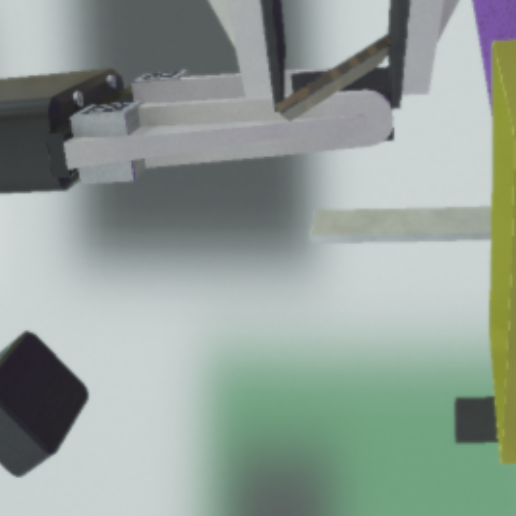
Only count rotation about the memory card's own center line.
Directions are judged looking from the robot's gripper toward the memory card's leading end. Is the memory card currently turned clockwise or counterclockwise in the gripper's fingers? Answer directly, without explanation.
Counterclockwise
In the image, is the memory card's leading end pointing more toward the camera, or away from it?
Away
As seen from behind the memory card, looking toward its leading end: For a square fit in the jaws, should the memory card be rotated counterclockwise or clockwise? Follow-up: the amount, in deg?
31.4° clockwise
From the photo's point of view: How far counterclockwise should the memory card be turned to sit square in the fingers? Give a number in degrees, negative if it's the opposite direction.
-31.4
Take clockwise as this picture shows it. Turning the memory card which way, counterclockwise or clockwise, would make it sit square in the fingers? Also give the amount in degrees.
31.4° clockwise
